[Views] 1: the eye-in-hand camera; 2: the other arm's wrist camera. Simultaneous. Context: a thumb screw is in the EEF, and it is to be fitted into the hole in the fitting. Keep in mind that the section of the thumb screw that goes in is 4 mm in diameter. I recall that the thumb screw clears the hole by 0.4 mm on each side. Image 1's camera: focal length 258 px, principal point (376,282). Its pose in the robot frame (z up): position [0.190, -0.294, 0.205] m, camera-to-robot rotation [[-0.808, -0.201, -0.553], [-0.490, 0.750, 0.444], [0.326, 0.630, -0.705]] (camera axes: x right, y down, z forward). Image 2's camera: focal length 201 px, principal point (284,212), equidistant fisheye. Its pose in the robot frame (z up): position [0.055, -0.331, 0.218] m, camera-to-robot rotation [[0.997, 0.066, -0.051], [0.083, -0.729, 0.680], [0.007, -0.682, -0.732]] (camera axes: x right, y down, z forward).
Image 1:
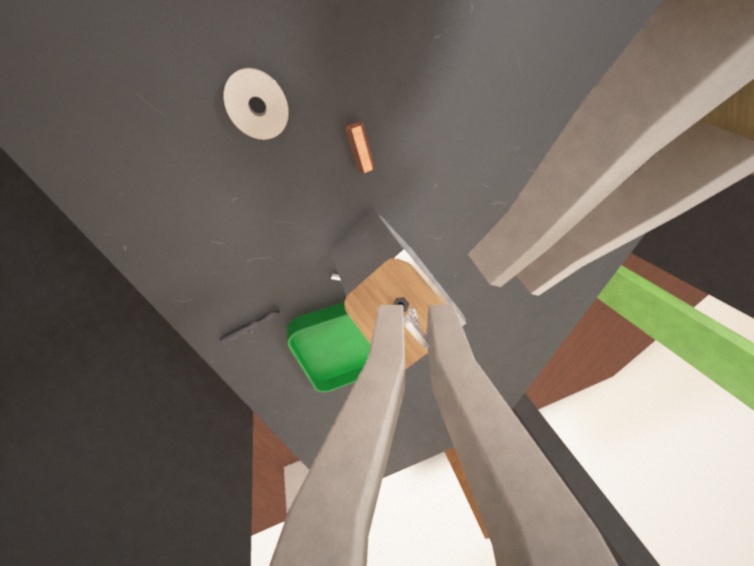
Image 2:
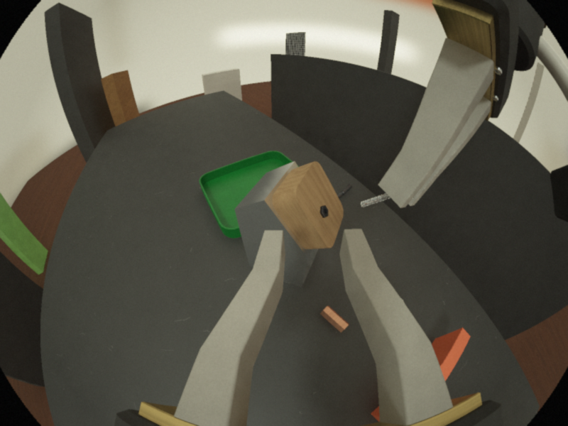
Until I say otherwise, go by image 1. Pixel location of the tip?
(411,311)

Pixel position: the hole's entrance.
(400,305)

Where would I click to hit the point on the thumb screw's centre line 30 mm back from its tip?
(415,328)

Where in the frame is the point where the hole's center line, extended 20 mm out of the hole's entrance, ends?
(393,308)

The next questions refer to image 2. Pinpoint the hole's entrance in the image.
(325,211)

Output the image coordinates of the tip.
(361,204)

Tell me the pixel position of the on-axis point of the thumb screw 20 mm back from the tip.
(387,196)

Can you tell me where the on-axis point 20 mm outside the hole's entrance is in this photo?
(347,207)

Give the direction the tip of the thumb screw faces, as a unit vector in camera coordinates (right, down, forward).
[-0.57, 0.24, 0.79]

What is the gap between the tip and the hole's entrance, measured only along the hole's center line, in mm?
37.0 mm

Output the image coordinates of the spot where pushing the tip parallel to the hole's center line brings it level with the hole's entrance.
(317,212)

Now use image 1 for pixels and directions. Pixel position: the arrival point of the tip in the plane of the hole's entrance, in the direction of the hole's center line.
(421,304)

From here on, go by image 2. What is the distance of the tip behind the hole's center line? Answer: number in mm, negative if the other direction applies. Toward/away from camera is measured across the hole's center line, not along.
-13.4

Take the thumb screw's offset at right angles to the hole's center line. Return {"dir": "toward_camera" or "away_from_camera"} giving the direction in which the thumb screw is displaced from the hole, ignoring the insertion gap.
{"dir": "toward_camera"}

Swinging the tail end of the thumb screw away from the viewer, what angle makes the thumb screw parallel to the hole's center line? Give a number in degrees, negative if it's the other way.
12

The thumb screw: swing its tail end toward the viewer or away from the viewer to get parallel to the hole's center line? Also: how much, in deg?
away, 12°

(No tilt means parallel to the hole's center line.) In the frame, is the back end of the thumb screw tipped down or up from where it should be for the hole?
up

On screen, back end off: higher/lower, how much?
Higher, 7°

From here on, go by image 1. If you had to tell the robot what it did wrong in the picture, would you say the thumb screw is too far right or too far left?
I'd say it's too far right.

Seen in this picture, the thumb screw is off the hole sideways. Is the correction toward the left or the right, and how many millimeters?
Toward the left, 13.4 mm
